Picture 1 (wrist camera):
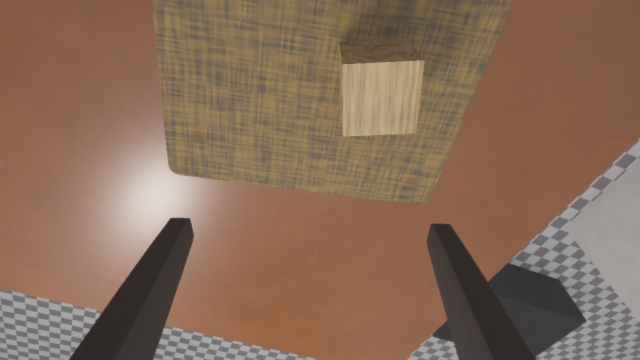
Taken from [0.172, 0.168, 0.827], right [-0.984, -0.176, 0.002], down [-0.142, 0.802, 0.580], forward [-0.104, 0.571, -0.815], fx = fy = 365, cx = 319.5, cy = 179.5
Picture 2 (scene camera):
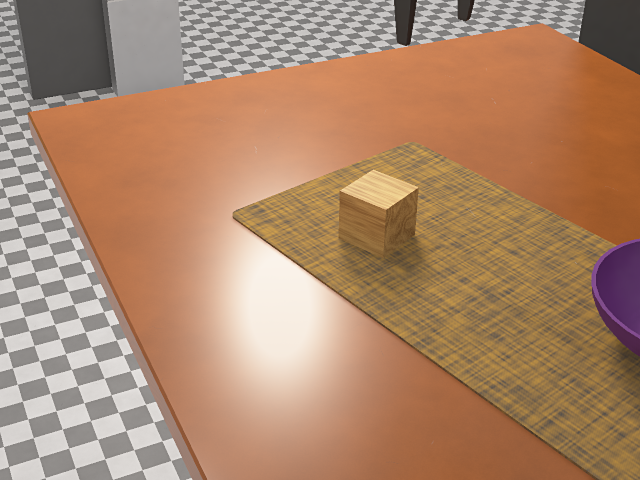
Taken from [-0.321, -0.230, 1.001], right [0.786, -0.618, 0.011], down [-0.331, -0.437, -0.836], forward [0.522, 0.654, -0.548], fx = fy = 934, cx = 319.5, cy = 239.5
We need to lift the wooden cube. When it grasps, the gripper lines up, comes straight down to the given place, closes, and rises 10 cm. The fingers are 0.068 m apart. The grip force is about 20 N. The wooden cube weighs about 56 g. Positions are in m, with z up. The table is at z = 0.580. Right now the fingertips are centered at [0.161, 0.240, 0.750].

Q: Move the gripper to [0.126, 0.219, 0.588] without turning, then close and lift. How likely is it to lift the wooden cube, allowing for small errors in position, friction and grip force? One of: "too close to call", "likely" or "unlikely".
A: too close to call

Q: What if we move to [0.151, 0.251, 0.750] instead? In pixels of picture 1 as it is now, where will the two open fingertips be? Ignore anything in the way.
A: [226, 259] and [446, 263]

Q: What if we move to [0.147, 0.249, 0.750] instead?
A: [240, 256] and [461, 260]
